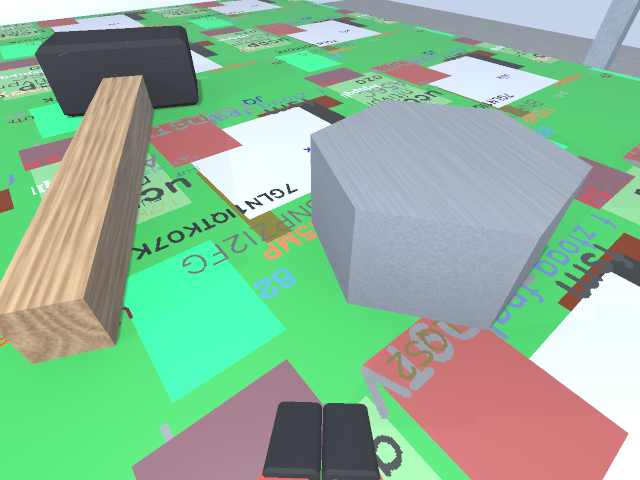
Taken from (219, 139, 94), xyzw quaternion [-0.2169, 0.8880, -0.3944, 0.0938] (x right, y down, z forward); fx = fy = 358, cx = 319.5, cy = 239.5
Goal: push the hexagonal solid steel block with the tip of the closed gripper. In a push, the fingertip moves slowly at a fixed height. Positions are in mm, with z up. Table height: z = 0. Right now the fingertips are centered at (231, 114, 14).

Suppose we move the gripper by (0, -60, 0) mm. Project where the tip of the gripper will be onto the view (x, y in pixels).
(406, 256)

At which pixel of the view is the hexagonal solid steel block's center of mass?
(429, 198)

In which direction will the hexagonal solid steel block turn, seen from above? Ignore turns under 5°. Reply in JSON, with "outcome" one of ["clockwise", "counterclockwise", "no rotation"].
{"outcome": "no rotation"}
